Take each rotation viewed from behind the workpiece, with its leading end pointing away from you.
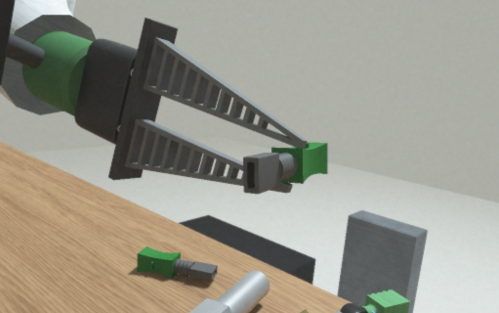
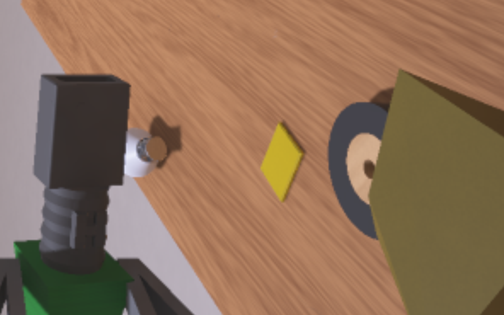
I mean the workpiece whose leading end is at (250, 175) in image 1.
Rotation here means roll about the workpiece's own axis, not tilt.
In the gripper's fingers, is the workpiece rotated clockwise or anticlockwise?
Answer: Clockwise
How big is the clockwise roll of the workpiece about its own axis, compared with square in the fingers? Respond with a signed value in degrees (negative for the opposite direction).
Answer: +18
